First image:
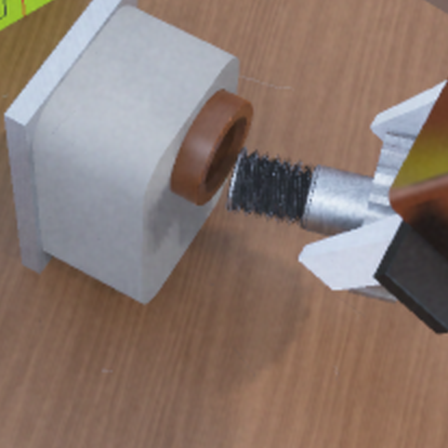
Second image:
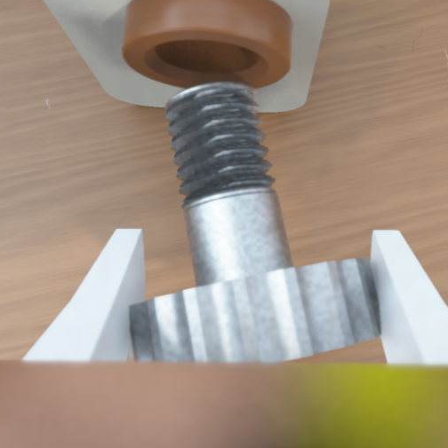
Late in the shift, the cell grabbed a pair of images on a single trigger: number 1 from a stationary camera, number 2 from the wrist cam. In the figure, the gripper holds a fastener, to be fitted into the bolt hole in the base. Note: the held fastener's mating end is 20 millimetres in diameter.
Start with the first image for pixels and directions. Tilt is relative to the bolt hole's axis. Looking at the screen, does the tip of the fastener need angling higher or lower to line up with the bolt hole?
Higher
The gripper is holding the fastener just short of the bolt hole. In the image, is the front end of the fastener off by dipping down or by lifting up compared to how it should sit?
down
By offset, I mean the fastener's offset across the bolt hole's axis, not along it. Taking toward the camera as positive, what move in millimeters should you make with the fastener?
9 mm
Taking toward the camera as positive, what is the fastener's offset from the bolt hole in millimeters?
-9 mm
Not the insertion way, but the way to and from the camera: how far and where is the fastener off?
9 mm too far from the camera
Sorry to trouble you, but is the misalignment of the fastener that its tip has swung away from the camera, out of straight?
No
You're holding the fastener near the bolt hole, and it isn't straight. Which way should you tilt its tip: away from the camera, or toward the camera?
away
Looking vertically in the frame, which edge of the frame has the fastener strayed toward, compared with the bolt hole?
The bottom edge
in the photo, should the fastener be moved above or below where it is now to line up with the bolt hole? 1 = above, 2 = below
1
